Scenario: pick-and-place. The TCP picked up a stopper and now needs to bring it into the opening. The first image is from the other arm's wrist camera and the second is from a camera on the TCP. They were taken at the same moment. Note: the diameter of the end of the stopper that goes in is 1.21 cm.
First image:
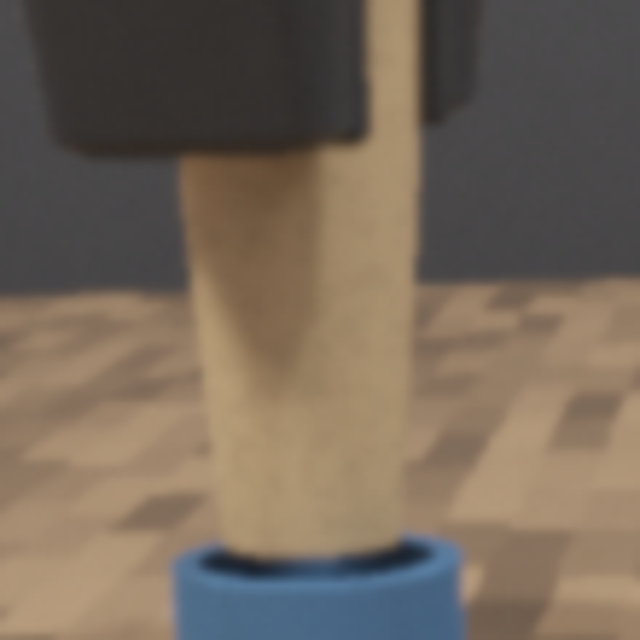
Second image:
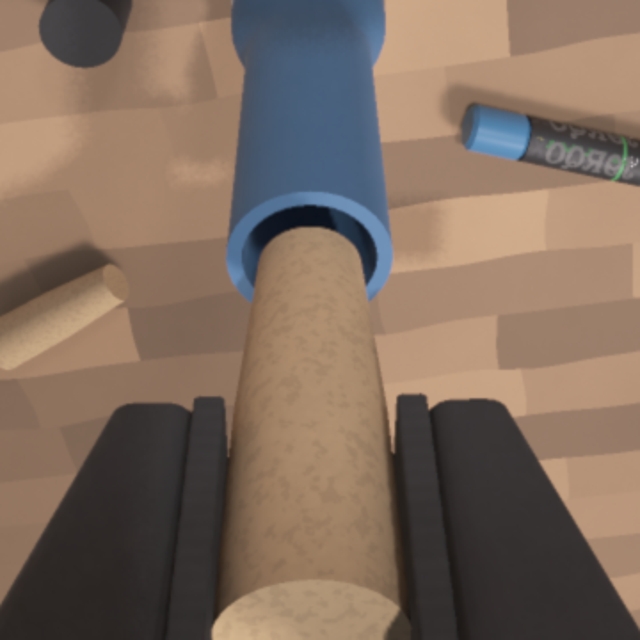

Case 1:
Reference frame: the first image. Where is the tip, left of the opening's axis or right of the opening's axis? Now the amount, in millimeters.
Left, 0.1 mm
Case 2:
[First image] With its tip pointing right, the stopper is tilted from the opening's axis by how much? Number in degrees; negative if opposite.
0.0
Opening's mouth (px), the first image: (316, 558)
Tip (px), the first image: (312, 538)
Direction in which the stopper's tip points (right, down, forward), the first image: [0.05, 0.95, 0.29]
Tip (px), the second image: (309, 267)
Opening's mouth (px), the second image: (309, 259)
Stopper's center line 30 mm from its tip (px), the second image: (311, 553)
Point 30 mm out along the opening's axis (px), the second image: (311, 538)
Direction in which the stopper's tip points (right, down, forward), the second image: [-0.03, -0.52, 0.85]
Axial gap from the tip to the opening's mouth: 1.1 mm
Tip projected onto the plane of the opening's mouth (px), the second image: (309, 260)
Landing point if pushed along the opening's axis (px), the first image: (313, 558)
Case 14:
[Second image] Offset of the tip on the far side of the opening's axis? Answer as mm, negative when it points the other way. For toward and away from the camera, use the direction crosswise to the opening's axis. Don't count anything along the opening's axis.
0.1
